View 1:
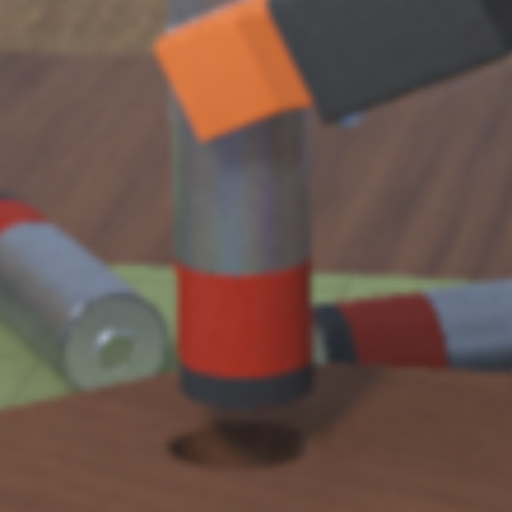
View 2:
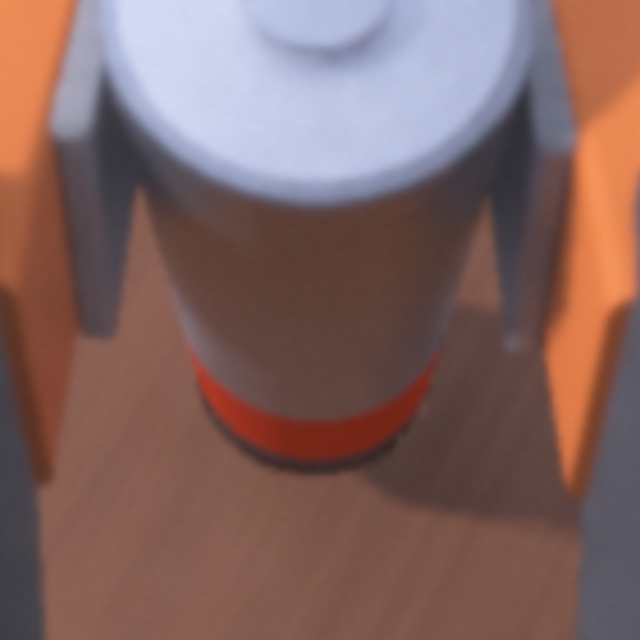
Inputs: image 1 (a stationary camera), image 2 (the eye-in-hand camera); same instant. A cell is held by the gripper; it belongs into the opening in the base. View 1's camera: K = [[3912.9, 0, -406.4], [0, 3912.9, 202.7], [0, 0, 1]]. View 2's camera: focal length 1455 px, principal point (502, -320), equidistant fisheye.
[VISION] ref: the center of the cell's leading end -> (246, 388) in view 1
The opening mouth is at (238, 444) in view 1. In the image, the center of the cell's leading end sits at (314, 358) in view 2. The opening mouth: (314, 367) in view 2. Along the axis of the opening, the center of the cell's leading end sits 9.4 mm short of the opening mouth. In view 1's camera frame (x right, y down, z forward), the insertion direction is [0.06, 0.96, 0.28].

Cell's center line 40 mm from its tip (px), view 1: (240, 143)
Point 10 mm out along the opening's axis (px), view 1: (237, 384)
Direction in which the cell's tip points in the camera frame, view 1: [0.07, 0.96, 0.28]
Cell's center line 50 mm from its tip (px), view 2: (314, 154)
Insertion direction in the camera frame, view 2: [-0.12, 0.65, 0.75]
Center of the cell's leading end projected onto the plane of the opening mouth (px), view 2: (313, 381)
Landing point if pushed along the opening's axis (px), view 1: (247, 445)

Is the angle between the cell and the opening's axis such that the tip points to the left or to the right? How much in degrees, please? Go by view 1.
0 degrees

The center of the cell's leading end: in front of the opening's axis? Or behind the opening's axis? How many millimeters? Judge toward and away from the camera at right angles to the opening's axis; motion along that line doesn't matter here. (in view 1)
0 mm

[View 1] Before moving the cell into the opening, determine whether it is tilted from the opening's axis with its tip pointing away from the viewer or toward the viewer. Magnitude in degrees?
0 degrees
